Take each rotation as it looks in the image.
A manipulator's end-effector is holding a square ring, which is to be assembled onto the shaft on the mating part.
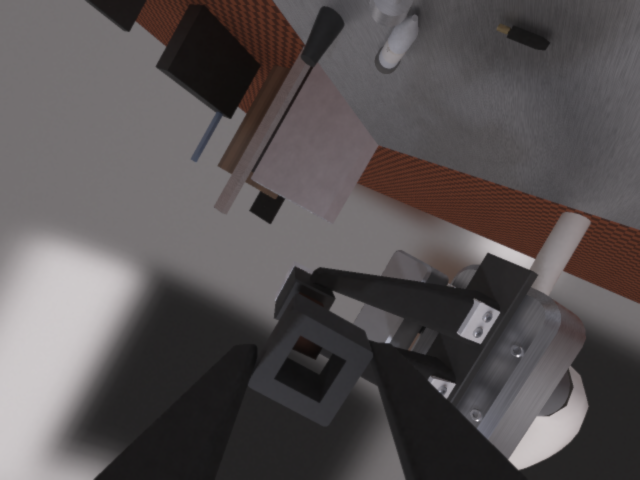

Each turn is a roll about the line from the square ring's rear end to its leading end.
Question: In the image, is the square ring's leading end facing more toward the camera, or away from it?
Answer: away
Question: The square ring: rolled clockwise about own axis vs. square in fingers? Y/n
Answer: yes
